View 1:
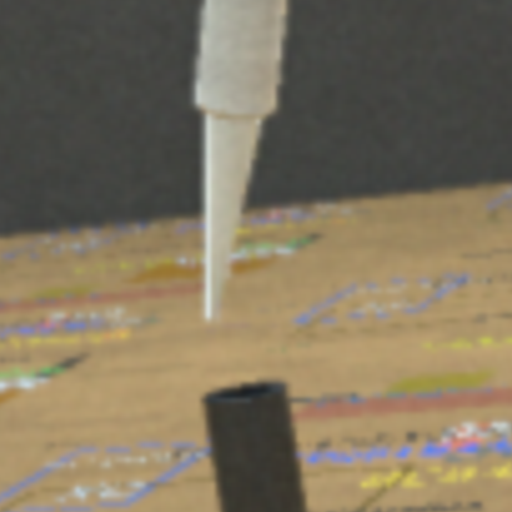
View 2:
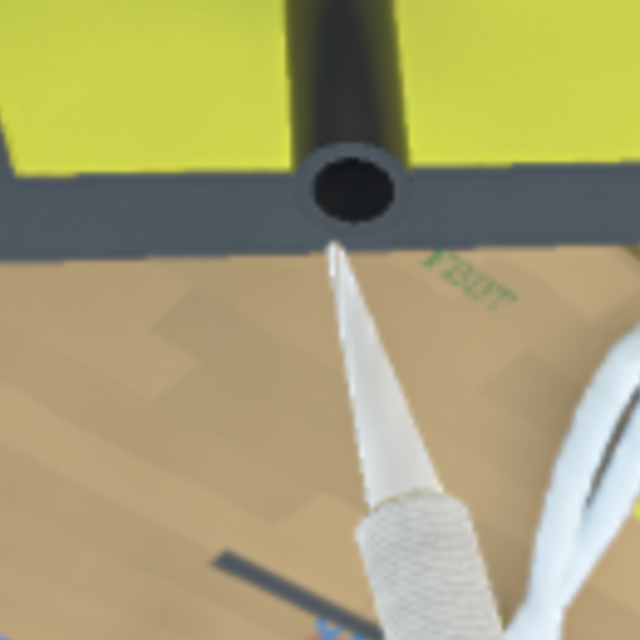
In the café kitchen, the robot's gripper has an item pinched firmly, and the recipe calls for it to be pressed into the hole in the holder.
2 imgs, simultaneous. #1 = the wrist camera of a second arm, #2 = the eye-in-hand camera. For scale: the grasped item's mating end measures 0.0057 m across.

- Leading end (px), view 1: [212, 318]
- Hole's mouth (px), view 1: [244, 391]
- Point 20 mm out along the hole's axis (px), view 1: [215, 206]
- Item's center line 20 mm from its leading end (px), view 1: [231, 137]
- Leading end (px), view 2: [334, 248]
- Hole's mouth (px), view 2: [353, 191]
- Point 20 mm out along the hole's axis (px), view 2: [367, 378]
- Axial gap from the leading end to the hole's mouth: 8.1 mm
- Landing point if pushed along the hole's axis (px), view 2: [329, 175]
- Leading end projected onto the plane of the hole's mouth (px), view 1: [224, 393]

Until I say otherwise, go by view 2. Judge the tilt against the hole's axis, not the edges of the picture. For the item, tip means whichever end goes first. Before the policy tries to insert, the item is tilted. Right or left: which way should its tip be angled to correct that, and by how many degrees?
Right, 10 degrees

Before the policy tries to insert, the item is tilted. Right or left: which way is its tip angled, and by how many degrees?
Left, 10 degrees

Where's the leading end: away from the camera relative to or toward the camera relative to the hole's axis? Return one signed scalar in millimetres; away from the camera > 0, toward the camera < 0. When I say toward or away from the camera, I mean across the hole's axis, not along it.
-1.5

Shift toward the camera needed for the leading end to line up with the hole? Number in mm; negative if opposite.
-1.5

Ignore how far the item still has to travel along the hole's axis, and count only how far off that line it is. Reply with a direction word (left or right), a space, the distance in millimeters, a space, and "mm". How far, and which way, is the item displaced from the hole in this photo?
left 1.8 mm

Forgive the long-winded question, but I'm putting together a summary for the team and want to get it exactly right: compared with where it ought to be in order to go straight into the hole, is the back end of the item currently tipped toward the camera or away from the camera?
Away

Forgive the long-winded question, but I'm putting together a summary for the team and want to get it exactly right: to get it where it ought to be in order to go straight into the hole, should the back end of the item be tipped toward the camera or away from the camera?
Toward

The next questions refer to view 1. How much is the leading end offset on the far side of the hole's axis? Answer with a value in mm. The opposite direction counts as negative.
0.9

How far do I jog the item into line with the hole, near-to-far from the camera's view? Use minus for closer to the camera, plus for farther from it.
-0.9 mm
